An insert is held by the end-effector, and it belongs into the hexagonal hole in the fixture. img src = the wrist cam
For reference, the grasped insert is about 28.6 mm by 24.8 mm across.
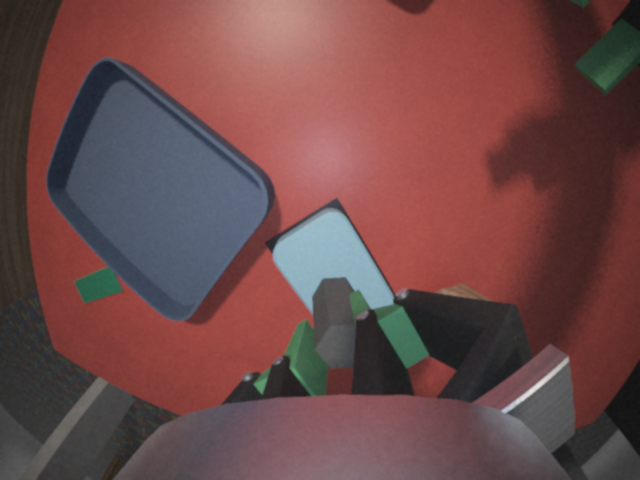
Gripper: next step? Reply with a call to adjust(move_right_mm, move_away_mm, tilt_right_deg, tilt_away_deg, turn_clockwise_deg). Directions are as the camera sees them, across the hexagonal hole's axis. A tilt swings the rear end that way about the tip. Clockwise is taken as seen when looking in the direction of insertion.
adjust(0.0, 0.0, 0, 0, 0)
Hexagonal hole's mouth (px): (334, 295)
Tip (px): (334, 295)
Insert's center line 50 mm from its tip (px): (344, 341)
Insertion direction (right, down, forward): [-0.05, -0.25, 0.97]
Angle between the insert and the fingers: 11°
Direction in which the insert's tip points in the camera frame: [-0.05, -0.25, 0.97]
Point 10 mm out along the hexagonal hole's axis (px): (336, 302)
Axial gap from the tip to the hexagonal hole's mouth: 0.0002 m
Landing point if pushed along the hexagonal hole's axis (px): (334, 295)
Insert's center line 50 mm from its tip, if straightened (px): (344, 341)
